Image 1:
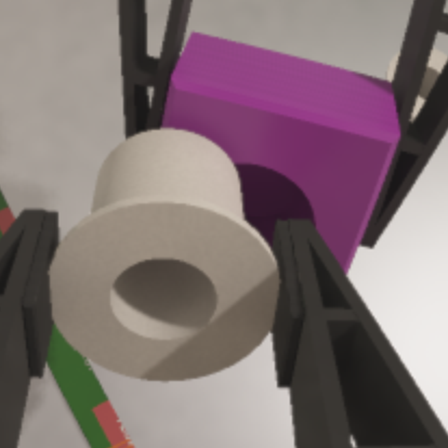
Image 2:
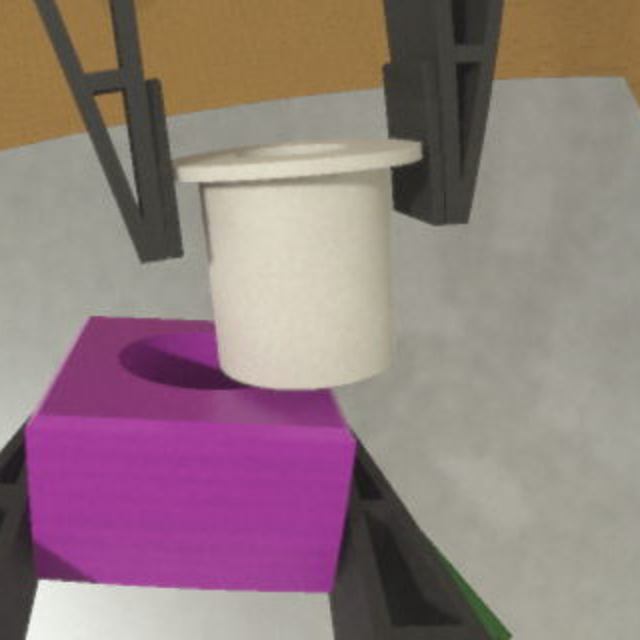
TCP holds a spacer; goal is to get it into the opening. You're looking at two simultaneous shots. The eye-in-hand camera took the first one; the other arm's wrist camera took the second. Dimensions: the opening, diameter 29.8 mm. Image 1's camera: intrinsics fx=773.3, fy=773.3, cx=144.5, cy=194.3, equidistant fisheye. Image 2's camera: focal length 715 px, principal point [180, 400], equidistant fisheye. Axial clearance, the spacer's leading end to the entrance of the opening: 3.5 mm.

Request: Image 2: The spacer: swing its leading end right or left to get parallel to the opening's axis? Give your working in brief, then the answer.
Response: Leading end at [308, 353]
30 mm back along its center line: [292, 170]
If it were straight, that would be at [323, 169]
The difference has a component of 30.9 px left
At about 6.53 px/mm, that's 30.9 / 6.53 = 4.7 mm
Its back end leans asin(4.7 / 30) = 9° that way, so its leading end points right
Final answer: left
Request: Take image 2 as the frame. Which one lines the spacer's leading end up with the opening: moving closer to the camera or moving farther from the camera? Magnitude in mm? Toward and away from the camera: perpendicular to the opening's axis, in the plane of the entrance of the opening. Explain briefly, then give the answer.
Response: Image 2: leading end at [308, 353], opening at [205, 358]
Image 1: leading end at [167, 192], opening at [244, 225]
Let g be the gap along the axis, d the offset away from image 2's camera, and s the offset to the right in image 2
s ≈ 17.1 mm
In image 2 it looks 1.6 mm out along the axis: 0.95 g + 0.32 d - 0.02 s = 1.6
In image 1 it looks -3.7 mm out along the axis: 0.57 g + 0.81 d - 0.14 s = -3.7
Solving: g = 3.4 mm, d = -4.0 mm
Final answer: farther, 4.0 mm
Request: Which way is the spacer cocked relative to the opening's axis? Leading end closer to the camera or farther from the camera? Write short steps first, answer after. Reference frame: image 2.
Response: If it were straight, the spacer would be seen about 72° from end-on
It's seen about 69° from end-on
Its back end leans 72 - 69 = 3° closer to the camera, so its leading end points farther from the camera
Final answer: farther
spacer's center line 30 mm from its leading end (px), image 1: [164, 288]
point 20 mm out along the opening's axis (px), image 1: [233, 285]
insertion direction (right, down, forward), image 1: [0.21, -0.53, 0.82]
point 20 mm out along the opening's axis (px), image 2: [210, 242]
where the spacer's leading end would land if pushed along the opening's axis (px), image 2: [306, 373]
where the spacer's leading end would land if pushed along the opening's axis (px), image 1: [171, 183]
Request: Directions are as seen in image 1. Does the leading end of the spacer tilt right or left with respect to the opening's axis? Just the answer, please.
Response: left
